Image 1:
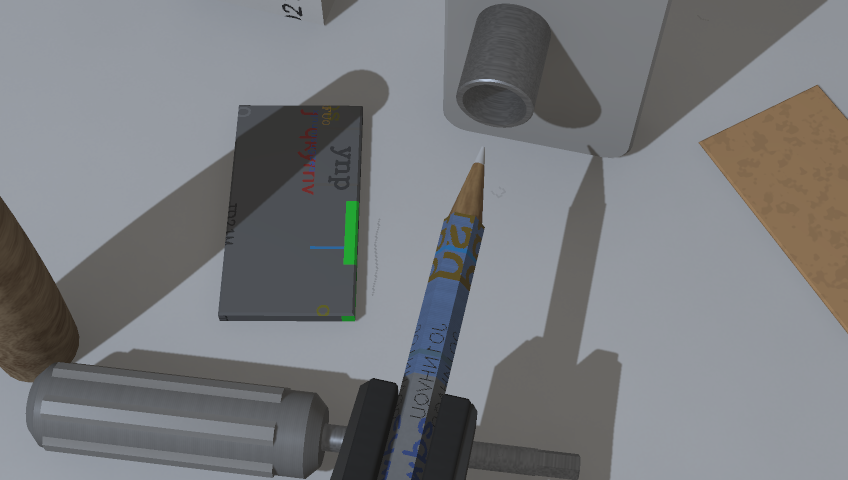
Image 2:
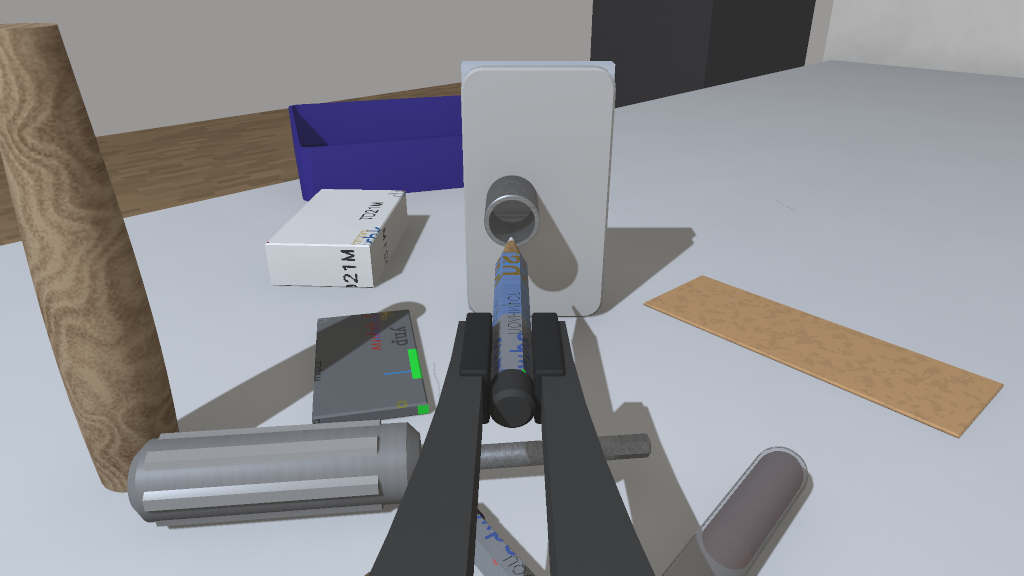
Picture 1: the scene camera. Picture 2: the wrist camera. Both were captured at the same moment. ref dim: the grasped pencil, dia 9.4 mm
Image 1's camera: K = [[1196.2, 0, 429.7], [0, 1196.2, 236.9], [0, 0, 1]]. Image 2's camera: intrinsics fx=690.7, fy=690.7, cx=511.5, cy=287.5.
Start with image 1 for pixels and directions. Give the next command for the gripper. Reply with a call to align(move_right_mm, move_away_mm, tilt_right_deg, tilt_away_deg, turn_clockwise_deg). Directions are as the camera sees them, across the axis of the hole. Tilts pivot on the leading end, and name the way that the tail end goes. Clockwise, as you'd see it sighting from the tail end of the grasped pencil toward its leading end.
align(0.1, -1.4, 0, 0, 0)
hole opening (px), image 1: (494,105)
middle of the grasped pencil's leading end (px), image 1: (483,147)
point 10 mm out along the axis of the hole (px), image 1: (485,139)
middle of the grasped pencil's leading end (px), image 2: (511,238)
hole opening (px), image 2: (511,222)
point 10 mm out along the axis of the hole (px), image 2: (511,232)
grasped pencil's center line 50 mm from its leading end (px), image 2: (511,310)
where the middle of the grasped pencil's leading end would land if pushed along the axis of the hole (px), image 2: (511,225)
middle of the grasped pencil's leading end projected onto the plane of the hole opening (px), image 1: (493,108)
